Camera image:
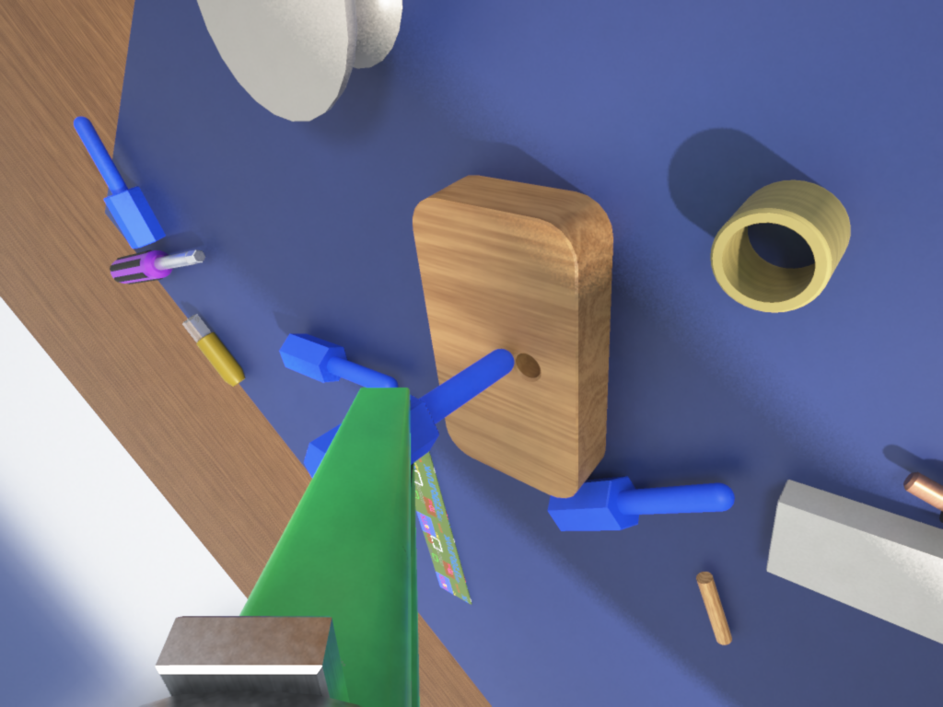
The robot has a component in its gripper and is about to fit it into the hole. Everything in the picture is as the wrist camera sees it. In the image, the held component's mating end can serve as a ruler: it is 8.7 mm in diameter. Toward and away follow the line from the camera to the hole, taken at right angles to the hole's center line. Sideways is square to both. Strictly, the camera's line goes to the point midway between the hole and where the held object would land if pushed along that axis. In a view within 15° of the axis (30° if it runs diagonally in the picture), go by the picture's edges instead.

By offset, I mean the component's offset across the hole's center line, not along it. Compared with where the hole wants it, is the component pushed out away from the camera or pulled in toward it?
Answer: Pushed out
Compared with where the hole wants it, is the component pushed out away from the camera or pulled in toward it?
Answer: Pushed out
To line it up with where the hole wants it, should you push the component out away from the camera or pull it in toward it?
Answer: Pull in
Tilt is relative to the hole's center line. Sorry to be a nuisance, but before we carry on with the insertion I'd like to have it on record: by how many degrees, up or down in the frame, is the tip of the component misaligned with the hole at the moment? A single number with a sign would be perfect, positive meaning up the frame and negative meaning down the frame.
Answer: -7°
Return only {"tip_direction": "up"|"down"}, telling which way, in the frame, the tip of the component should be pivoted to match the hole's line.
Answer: {"tip_direction": "up"}
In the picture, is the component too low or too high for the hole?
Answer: It's too high in the picture.
